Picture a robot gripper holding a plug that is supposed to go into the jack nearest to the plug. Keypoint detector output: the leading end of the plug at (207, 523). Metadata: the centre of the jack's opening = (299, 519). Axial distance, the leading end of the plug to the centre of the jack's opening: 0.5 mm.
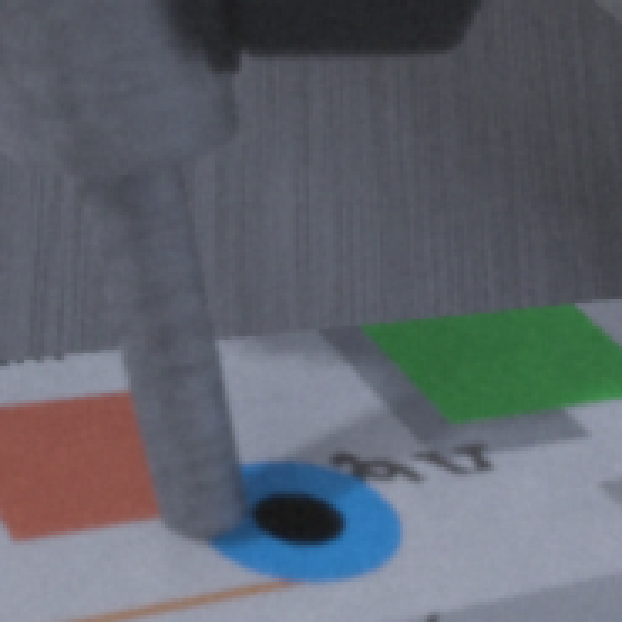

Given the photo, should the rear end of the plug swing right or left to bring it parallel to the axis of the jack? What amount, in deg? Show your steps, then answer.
Leading end at (207, 523)
20 mm back along its center line: (109, 76)
If it were straight, that would be at (233, 91)
The difference has a component of 126.7 px left
At about 27.63 px/mm, that's 126.7 / 27.63 = 4.6 mm
Its rear end leans asin(4.6 / 20) = 13° that way, so its leading end points right
=> 13 degrees right

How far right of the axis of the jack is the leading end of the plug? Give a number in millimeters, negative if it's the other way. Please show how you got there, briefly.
Leading end at (207, 523), jack at (299, 519)
Gap along the axis ≈ 0.5 mm
Pushed straight in, it lands at (206, 531)
Its miss has a component of 90.8 px left
Scale that way ≈ 21.62 px/mm
Offset = 90.8 / 21.62 = 4.2 mm
=> -4.2
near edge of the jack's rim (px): (297, 546)
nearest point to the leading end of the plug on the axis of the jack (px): (299, 511)
